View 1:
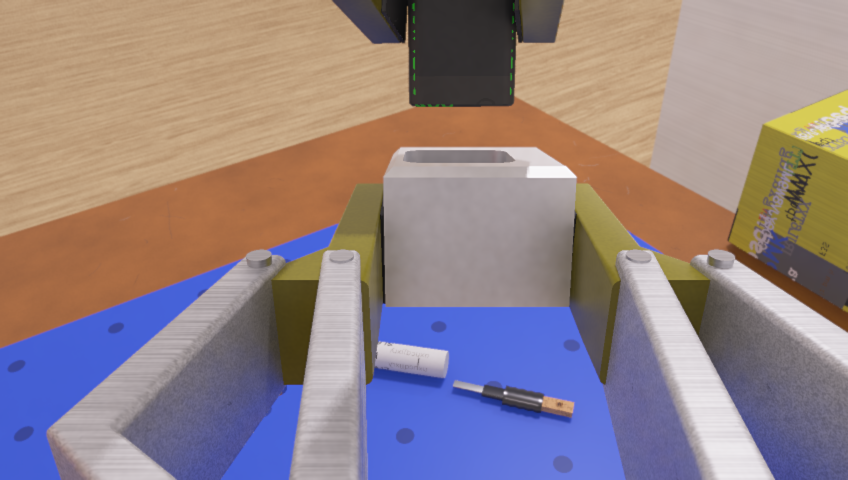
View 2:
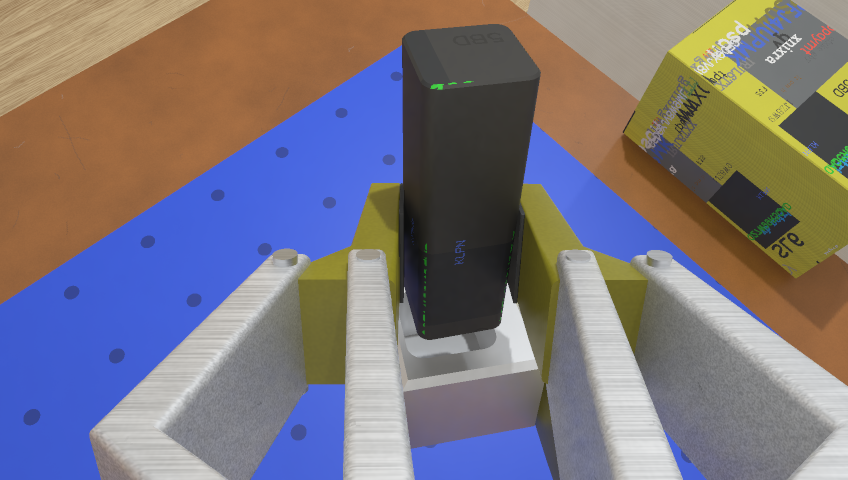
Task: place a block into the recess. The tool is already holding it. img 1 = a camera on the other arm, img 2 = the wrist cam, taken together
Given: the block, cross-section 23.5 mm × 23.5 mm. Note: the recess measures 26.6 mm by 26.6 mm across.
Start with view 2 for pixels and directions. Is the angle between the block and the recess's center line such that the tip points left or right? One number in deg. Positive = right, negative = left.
-1
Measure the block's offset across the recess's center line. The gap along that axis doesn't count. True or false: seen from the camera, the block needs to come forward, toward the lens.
False
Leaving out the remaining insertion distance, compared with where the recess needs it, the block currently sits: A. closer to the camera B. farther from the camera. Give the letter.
A
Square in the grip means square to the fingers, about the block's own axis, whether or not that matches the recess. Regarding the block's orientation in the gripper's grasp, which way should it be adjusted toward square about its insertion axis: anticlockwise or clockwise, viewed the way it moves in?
Clockwise
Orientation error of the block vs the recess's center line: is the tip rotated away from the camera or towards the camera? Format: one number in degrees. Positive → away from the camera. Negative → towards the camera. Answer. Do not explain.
3
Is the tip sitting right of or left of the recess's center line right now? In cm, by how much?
Right, 0.1 cm
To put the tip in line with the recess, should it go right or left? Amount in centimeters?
Left, 0.1 cm
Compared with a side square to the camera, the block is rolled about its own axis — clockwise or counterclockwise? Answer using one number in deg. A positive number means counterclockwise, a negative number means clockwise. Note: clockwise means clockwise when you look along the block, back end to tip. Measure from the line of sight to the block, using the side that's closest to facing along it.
18
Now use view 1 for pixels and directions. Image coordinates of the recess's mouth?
(457, 155)
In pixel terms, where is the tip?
(458, 102)
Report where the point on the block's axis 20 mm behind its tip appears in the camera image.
(459, 12)
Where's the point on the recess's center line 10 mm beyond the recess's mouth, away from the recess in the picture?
(457, 115)
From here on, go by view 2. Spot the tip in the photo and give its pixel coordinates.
(451, 302)
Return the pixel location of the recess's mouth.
(445, 318)
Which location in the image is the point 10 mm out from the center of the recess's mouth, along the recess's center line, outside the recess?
(446, 295)
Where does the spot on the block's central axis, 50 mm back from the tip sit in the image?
(461, 157)
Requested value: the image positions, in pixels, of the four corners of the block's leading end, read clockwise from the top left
(403, 279), (478, 268), (501, 326), (421, 341)
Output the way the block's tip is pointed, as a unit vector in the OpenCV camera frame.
[-0.02, 0.73, 0.69]
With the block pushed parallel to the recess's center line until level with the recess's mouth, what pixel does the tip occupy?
(449, 333)
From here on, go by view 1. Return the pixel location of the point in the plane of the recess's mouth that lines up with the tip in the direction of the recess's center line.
(458, 158)
